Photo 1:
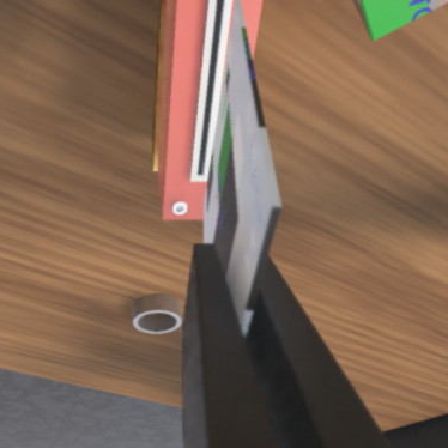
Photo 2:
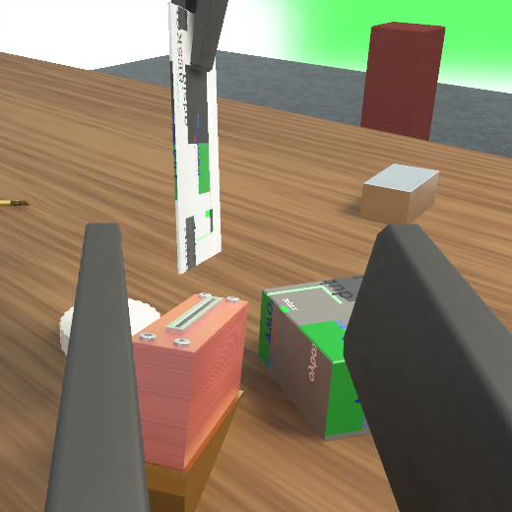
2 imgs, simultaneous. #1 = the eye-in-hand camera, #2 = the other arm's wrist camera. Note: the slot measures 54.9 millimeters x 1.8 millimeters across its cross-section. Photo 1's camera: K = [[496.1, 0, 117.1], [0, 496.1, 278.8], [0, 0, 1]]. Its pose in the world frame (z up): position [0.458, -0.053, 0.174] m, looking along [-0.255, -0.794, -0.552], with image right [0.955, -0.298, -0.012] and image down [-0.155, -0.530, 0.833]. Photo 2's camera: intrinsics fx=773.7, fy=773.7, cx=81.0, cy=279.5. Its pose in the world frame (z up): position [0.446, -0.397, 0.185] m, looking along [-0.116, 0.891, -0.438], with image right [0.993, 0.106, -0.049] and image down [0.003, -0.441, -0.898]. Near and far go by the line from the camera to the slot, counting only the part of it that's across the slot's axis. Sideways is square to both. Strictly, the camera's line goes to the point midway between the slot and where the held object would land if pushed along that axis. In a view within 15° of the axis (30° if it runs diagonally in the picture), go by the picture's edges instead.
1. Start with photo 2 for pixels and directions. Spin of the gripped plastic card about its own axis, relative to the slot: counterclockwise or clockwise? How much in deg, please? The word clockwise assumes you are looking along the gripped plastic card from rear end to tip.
Clockwise, 1°

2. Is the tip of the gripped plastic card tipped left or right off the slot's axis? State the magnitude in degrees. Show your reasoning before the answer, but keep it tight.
Tip at (201, 262)
50 mm back along its center line: (196, 120)
If it were straight, that would be at (214, 120)
The difference has a component of 18.0 px left
At about 2.9 px/mm, that's 18.0 / 2.9 = 6.2 mm
Its rear end leans asin(6.2 / 50) = 7° that way, so its tip points right
So: Right, 7°

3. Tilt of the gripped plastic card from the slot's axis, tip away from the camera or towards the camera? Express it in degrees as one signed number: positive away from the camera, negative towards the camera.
-1

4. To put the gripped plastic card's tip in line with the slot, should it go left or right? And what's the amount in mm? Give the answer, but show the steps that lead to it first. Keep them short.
Tip at (201, 262), slot at (196, 311)
Gap along the axis ≈ 18.1 mm
Pushed straight in, it lands at (197, 310)
Its miss has a component of 0.1 px right
Scale that way ≈ 2.77 px/mm
Offset = 0.1 / 2.77 = 0.0 mm
So: 0.0 mm

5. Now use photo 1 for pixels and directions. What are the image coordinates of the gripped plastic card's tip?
(219, 113)

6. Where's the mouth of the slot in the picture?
(210, 90)

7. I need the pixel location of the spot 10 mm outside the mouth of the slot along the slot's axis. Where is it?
(215, 103)

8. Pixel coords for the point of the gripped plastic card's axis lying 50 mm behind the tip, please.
(223, 224)

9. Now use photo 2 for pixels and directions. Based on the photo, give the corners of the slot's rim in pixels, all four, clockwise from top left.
(173, 326), (211, 297), (216, 298), (179, 326)

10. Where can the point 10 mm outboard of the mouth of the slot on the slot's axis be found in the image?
(199, 284)

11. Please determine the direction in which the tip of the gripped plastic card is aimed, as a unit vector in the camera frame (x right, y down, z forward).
[0.06, 0.98, 0.16]

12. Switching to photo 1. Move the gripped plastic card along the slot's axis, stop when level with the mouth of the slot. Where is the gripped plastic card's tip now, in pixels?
(210, 89)
